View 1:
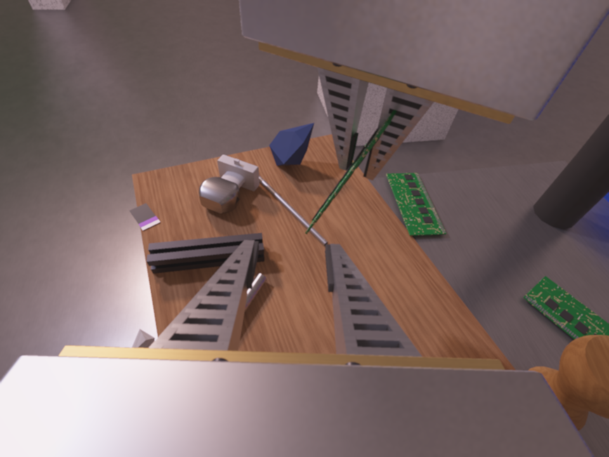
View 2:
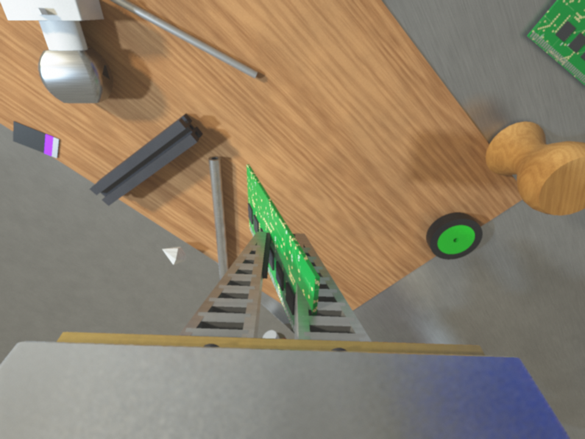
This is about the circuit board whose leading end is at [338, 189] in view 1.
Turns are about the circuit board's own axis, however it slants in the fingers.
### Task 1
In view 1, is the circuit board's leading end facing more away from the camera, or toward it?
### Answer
toward
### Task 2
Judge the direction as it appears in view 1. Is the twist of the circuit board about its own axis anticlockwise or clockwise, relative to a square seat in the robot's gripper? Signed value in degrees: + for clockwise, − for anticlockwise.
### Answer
19
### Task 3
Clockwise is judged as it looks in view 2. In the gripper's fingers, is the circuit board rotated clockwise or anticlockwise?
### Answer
anticlockwise
